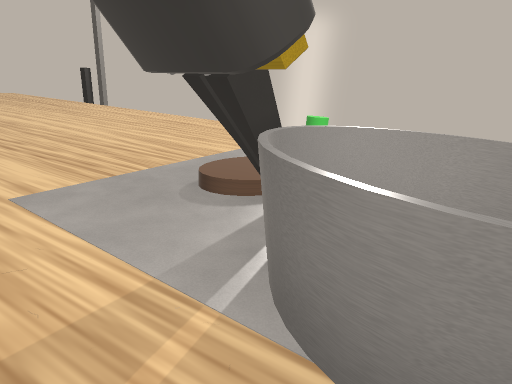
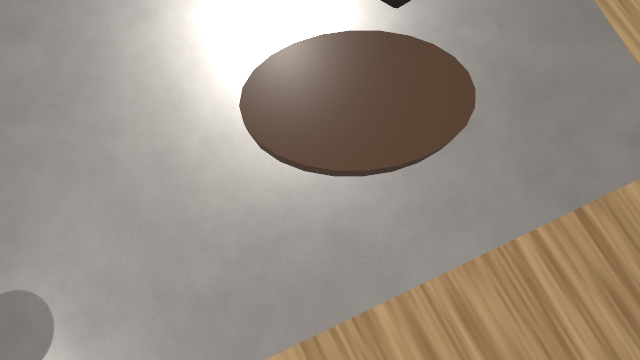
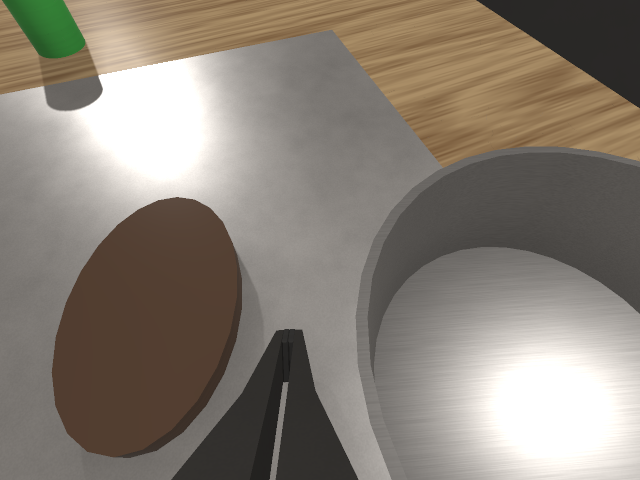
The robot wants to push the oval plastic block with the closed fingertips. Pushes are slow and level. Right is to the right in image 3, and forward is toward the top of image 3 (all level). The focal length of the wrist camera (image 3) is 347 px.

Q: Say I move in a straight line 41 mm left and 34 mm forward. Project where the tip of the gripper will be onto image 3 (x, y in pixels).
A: (209, 276)

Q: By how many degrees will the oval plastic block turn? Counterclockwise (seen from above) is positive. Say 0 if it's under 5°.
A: 14

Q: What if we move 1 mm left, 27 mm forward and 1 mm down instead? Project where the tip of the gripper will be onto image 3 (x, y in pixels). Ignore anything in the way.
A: (290, 291)

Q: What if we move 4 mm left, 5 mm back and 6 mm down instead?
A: (280, 362)

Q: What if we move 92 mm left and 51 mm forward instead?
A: (115, 247)
